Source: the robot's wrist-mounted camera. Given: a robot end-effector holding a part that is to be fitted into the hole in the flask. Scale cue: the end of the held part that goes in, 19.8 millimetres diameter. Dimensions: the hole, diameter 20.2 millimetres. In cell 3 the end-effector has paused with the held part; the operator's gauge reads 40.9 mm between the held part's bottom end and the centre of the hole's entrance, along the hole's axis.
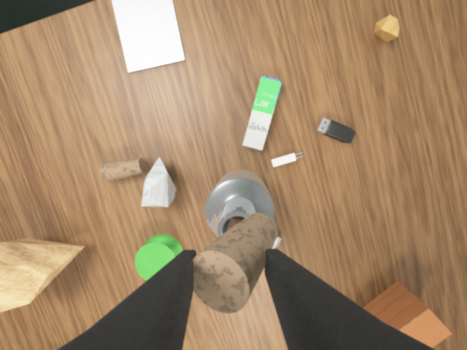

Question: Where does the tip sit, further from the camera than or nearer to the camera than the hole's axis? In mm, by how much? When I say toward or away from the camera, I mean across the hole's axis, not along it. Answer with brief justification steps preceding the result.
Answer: Tip at [259, 230], hole at [237, 231]
Gap along the axis ≈ 40.9 mm
Pushed straight in, it lands at [256, 207]
Its miss has a component of 23.4 px nearer to the camera
Scale that way ≈ 1.51 px/mm
Offset = 23.4 / 1.51 = 15.5 mm
=> Nearer, 15.5 mm
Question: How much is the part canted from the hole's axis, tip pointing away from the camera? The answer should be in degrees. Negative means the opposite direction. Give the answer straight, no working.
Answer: -4
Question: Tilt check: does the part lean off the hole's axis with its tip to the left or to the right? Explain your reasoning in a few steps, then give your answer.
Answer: Tip at [259, 230]
30 mm back along its center line: [233, 262]
If it were straight, that would be at [265, 260]
The difference has a component of 31.6 px to the left
At about 2.87 px/mm, that's 31.6 / 2.87 = 11.0 mm
Its tail end leans asin(11.0 / 30) = 22° that way, so its tip points to the right
=> Right
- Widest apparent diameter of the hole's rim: 31 px
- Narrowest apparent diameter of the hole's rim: 30 px
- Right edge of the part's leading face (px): [277, 232]
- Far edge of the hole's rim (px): [238, 246]
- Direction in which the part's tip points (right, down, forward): [0.41, -0.18, 0.89]
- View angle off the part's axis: 30°
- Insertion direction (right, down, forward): [0.05, -0.12, 0.99]
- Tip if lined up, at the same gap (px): [234, 261]
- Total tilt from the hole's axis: 22°
